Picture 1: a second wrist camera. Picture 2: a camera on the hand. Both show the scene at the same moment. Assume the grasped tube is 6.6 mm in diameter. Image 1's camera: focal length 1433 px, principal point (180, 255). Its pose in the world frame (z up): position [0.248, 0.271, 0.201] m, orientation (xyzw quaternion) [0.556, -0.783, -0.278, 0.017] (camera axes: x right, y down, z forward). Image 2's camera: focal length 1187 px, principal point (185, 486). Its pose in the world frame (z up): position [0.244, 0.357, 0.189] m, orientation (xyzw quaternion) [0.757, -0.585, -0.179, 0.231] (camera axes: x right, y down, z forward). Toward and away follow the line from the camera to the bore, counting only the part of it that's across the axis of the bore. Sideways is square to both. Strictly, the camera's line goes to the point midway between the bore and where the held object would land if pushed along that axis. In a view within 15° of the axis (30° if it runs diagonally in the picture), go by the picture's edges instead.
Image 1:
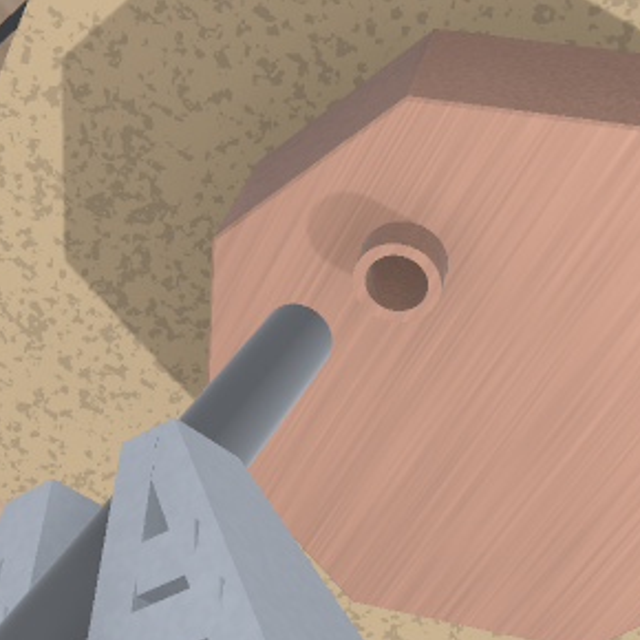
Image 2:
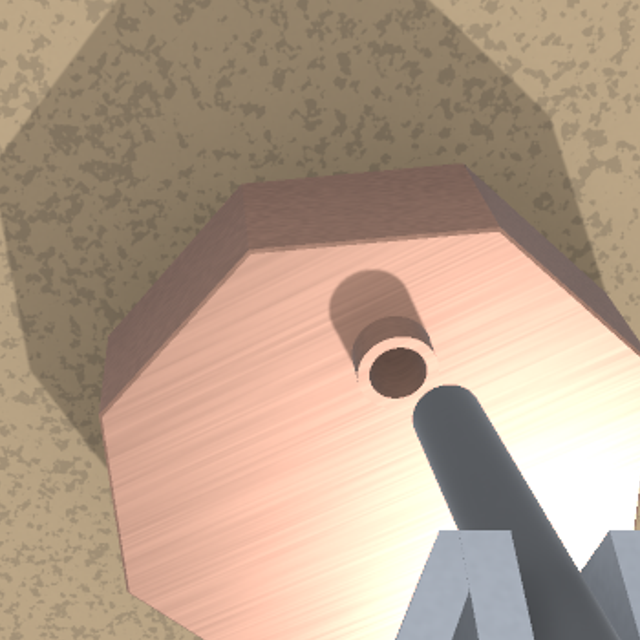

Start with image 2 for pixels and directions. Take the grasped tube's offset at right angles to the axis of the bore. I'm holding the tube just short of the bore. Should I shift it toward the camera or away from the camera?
I should shift it away from the camera.
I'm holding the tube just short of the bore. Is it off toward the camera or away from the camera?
It's off toward the camera.
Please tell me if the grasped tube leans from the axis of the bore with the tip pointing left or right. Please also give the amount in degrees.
3° left
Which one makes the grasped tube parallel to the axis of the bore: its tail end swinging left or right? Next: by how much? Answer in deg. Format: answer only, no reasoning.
3° left
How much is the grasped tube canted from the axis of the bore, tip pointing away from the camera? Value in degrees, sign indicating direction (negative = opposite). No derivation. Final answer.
8
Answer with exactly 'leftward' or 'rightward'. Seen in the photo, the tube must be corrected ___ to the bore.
leftward
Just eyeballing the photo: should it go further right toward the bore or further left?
It should go further left.
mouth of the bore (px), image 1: (396, 283)
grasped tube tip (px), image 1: (297, 337)
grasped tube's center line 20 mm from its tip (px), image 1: (220, 434)
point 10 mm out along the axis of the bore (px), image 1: (381, 329)
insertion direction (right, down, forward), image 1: [0.28, -0.45, 0.84]
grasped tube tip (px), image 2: (446, 416)
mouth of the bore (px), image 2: (398, 373)
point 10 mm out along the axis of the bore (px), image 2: (411, 416)
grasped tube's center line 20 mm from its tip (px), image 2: (494, 509)
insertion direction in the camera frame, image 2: [0.00, -0.56, 0.83]
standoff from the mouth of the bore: 25 mm
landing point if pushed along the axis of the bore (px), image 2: (406, 302)
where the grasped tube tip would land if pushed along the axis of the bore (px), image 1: (348, 217)
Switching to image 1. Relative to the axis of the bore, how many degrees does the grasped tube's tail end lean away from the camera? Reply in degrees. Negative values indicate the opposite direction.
-5
